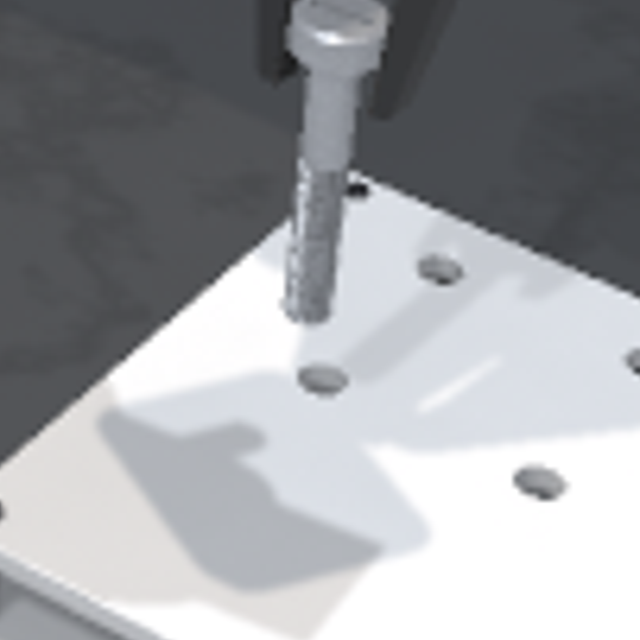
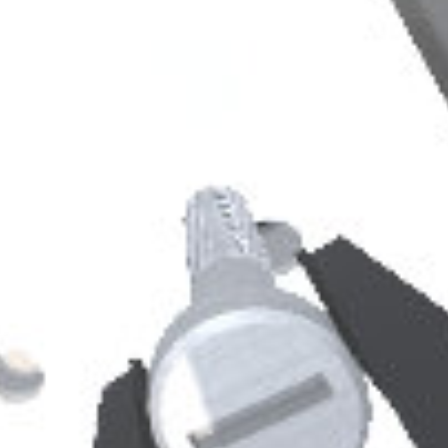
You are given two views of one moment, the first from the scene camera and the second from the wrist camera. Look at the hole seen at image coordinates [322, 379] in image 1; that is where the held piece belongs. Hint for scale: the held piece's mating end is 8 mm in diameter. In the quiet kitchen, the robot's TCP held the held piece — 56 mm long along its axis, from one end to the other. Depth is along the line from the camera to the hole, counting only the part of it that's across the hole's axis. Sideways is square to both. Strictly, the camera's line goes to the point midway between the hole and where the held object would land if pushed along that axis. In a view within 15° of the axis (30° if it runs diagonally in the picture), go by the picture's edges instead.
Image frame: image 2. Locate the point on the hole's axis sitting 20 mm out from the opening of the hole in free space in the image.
(291, 301)

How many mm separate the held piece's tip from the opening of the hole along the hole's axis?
22.3 mm

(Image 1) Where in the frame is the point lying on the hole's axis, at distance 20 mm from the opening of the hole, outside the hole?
(336, 277)

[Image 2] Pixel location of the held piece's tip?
(217, 216)

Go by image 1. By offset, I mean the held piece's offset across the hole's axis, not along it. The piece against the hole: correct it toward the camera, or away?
away

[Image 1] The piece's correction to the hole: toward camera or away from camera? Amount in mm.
Away from camera, 13.6 mm.

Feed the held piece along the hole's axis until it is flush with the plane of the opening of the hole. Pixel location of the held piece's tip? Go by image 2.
(205, 169)

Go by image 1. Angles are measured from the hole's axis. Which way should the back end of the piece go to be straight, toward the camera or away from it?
Away from the camera, by 2°.

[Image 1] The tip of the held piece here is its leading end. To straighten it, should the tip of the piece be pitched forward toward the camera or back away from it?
The tip should be pitched forward toward the camera.

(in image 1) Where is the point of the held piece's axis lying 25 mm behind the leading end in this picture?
(322, 180)

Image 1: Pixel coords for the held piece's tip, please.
(307, 311)

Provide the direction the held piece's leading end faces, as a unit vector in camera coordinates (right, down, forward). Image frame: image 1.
[-0.07, 0.91, 0.42]

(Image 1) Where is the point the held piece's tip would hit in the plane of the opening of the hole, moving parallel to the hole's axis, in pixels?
(291, 426)

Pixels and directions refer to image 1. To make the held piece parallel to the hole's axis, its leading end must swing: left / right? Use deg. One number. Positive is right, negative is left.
-1

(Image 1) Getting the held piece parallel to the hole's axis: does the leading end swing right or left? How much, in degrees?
1° left

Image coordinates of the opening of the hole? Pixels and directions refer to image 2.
(271, 248)

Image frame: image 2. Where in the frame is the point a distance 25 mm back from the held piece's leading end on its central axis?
(231, 282)
